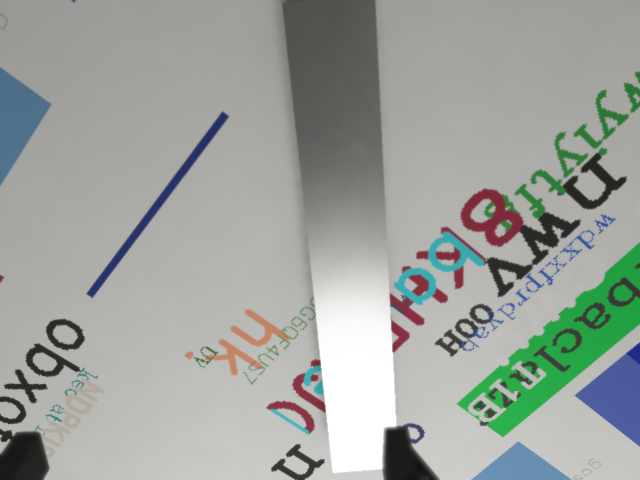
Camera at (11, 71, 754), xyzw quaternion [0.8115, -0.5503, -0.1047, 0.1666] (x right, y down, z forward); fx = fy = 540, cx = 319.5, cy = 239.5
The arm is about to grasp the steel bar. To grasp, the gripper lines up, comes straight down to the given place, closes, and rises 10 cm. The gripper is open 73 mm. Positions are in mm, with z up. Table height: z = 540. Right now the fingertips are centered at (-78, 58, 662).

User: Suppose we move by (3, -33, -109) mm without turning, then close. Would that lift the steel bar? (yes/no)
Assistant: yes

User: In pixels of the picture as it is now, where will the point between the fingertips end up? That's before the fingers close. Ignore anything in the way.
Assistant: (338, 268)

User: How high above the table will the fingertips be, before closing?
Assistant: 13 mm
